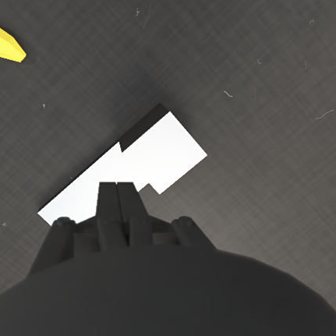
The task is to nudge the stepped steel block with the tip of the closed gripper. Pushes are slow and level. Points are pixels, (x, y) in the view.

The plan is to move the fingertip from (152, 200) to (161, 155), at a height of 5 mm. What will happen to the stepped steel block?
It slides, and turns counterclockwise by about 20° (seen from above).
